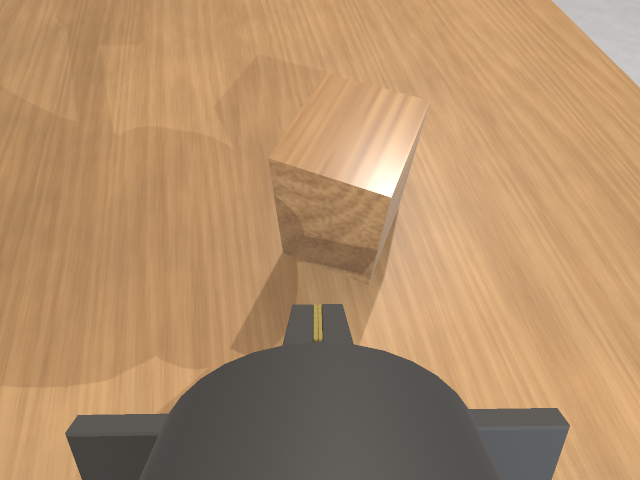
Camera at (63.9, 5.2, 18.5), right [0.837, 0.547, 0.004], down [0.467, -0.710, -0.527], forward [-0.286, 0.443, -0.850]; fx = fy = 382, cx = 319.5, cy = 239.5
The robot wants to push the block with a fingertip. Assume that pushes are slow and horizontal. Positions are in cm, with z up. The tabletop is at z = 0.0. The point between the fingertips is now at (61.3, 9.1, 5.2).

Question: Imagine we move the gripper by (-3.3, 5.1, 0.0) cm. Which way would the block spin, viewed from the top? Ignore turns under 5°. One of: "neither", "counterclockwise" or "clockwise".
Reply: clockwise

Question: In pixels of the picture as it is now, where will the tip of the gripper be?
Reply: (318, 193)

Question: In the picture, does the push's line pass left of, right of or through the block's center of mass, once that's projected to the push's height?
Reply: Left of it
